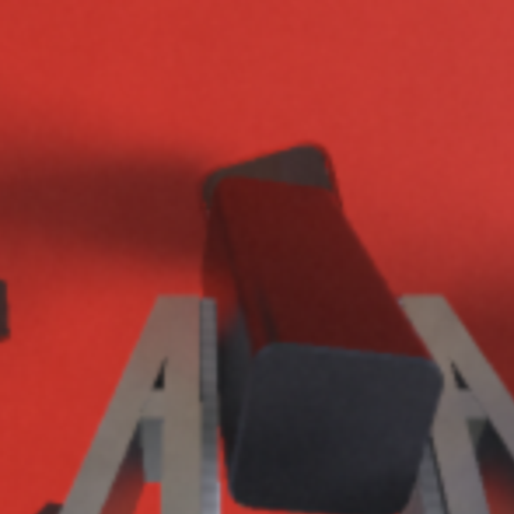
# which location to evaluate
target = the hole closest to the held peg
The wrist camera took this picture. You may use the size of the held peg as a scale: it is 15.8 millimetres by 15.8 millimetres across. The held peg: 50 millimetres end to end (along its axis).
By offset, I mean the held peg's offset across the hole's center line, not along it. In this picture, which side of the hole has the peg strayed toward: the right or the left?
It has strayed toward the left.
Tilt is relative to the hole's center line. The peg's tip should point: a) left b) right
b
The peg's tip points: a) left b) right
a
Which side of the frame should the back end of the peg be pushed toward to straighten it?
Left
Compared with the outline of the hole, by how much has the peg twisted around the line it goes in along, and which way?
Clockwise, 25°.
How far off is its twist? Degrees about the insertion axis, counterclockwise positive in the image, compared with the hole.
-25
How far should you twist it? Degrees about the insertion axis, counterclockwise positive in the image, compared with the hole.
+25
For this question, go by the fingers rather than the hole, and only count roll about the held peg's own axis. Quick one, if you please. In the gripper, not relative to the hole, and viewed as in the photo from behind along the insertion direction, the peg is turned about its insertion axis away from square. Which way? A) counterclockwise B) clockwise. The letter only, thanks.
B
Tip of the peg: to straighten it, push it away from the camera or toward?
Away
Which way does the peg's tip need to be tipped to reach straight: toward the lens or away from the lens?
Away from the lens, by 3°.
